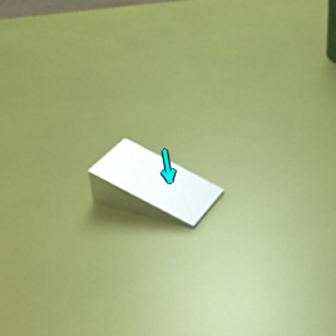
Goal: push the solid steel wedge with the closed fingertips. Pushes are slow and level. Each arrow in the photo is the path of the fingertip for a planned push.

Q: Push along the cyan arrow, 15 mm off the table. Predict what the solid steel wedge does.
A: It slides, and turns clockwise by about 35° (seen from above).
